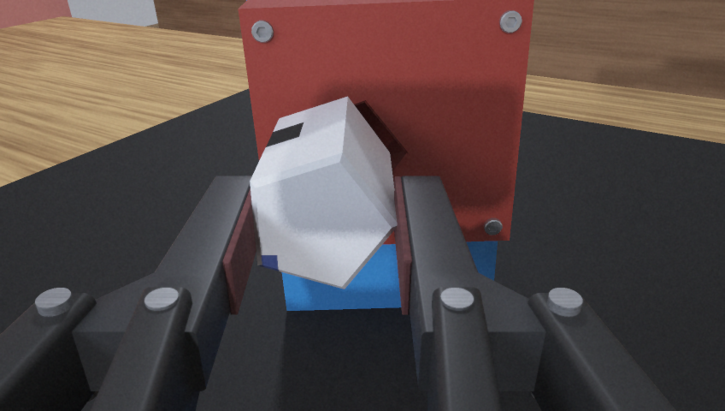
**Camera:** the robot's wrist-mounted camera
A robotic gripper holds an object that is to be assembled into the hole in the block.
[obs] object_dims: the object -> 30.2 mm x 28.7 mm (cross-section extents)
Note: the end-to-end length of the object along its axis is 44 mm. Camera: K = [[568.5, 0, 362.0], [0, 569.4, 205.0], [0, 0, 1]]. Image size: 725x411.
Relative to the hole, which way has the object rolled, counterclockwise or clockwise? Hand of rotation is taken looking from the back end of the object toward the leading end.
clockwise
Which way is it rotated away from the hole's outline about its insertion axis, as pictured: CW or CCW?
CW
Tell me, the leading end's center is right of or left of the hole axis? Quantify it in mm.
5 mm left
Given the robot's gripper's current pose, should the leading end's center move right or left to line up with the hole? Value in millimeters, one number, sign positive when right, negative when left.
5
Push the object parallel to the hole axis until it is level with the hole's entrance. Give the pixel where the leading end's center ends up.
[331, 142]
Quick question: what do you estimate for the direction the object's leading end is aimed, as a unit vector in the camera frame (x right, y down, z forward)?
[0.00, -0.42, 0.91]
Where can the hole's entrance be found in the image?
[349, 156]
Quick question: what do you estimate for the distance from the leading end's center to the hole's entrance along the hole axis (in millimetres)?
6
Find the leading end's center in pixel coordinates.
[330, 151]
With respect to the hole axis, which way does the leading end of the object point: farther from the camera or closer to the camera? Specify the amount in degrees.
4° farther
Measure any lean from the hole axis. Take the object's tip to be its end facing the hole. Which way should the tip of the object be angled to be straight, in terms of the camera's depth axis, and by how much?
Toward the camera, 4°
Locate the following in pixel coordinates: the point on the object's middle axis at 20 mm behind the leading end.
[325, 180]
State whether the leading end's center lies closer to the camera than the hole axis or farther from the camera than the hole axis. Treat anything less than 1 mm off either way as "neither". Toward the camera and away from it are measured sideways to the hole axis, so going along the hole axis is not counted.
closer
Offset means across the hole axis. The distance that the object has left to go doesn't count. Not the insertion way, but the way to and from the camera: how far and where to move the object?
4 mm farther from the camera
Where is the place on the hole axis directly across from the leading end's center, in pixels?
[348, 165]
